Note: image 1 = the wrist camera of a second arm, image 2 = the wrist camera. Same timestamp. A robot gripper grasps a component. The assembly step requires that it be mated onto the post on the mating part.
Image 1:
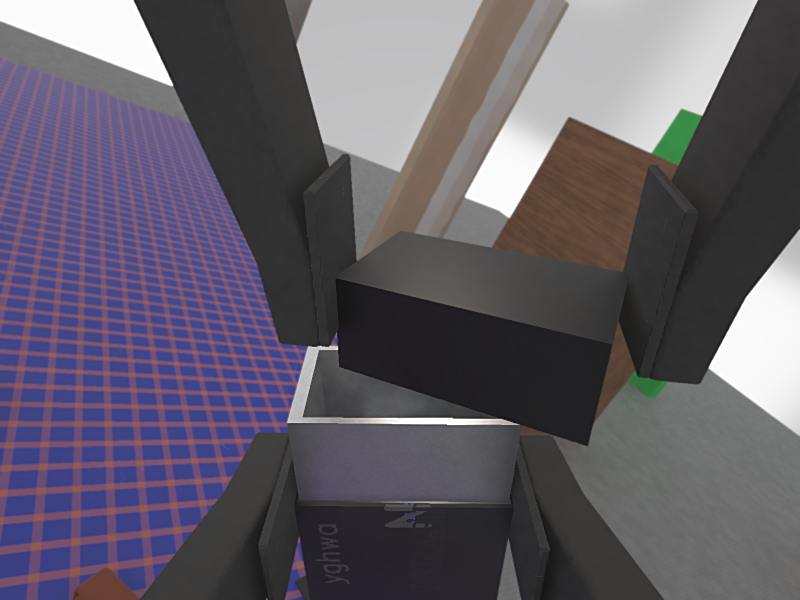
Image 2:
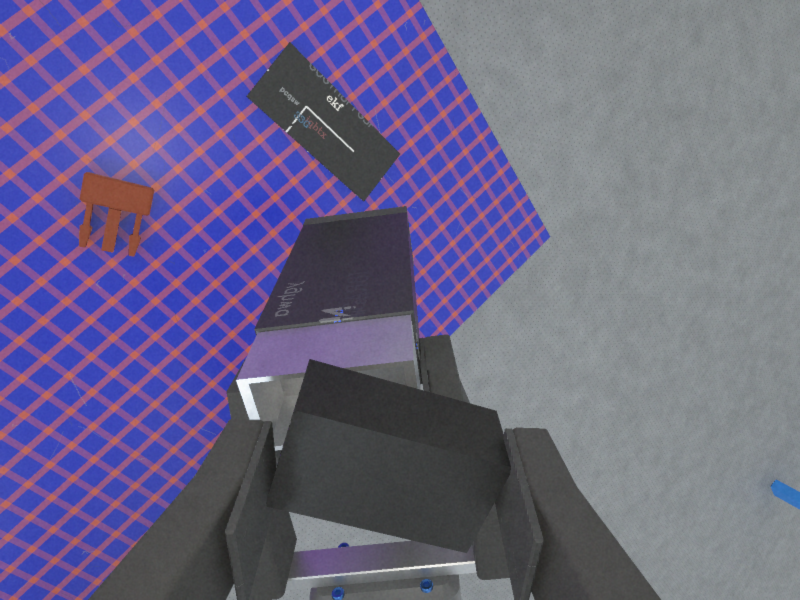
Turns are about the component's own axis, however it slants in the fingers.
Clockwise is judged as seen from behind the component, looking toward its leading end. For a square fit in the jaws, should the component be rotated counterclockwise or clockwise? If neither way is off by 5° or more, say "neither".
Counterclockwise
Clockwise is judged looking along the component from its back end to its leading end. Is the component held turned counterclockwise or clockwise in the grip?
Clockwise
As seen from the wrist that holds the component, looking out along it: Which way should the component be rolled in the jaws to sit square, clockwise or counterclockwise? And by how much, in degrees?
Counterclockwise, 16°
